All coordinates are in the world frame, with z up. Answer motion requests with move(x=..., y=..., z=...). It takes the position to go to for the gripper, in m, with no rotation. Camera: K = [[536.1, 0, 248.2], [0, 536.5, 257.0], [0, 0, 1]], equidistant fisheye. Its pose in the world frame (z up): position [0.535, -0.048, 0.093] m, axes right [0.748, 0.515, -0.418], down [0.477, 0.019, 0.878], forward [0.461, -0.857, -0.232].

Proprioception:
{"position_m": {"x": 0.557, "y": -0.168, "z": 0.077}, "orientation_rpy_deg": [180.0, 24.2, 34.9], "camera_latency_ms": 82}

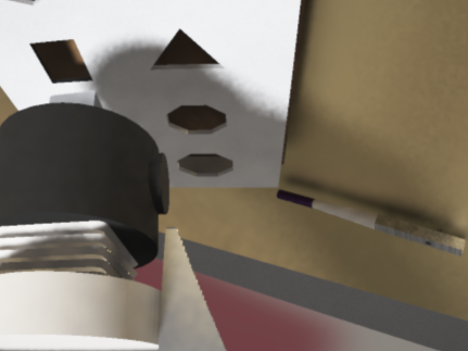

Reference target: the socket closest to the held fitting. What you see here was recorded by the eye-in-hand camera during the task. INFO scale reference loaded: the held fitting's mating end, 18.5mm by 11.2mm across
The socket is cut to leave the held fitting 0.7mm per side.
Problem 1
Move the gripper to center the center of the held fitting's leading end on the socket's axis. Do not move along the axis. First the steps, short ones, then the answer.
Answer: Now at {"x": 0.557, "y": -0.168, "z": 0.077}
Move by {"x": -0.006, "y": -0.007, "z": 0.004}
x: 0.557 - 0.006 = 0.551
y: -0.168 - 0.007 = -0.175
z: 0.077 + 0.004 = 0.081
Answer: move(x=0.551, y=-0.175, z=0.081)
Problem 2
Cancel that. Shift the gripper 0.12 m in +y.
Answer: move(x=0.557, y=-0.048, z=0.077)
